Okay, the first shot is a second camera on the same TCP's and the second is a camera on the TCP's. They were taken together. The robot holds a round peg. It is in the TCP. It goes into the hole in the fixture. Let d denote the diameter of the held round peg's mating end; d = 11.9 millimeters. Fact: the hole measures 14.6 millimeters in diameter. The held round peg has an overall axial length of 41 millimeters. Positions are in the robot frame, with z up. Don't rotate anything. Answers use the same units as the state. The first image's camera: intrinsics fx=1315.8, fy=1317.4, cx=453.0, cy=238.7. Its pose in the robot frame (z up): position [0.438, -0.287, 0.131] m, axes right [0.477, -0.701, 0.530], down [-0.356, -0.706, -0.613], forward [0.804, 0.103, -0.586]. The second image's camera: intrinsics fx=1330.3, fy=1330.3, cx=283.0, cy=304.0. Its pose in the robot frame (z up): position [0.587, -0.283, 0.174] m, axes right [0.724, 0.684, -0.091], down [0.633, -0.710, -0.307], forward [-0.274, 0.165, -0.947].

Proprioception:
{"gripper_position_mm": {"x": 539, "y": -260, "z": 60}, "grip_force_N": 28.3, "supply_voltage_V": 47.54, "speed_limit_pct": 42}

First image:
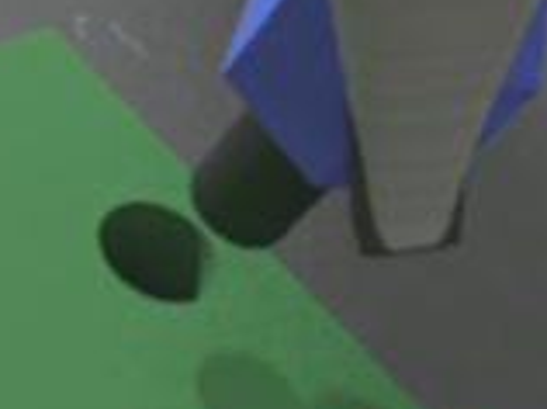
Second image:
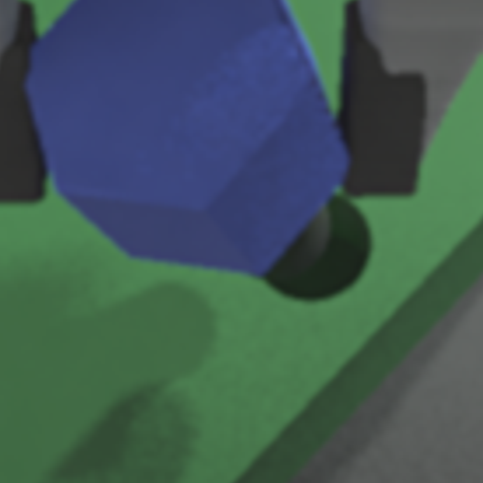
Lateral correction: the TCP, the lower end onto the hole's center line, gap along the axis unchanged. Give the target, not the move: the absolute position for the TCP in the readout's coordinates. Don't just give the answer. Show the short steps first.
Now at {"x": 539, "y": -260, "z": 60}
Move by {"x": 0, "y": 4, "z": 0}
x: 539 + 0 = 539
y: -260 + 4 = -256
z: 60 + 0 = 60
Answer: {"x": 539, "y": -256, "z": 60}
